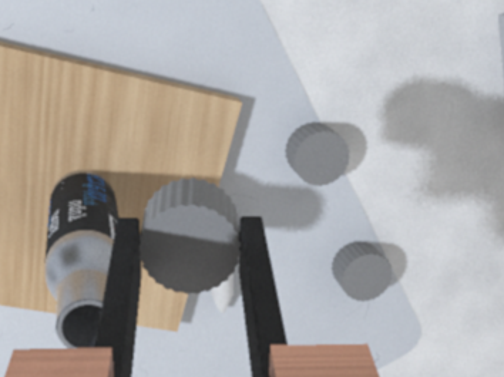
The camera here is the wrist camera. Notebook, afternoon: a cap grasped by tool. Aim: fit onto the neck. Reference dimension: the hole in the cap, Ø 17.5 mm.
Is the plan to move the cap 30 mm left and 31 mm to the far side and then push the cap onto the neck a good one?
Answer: Not yet. Swing the cap's back end 10 degrees right and 4 degrees to the near side, pivoting on its leading end. Then make that move, and guide it straight on.
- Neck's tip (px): [87, 327]
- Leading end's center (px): [190, 221]
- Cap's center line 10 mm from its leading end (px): [190, 241]
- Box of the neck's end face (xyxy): [55, 299, 119, 354]
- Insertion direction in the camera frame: [-0.16, -0.40, 0.90]
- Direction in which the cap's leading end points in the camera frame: [0.00, -0.48, 0.88]
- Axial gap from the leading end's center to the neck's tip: 14 mm
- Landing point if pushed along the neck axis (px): [183, 201]
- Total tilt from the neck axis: 11 degrees
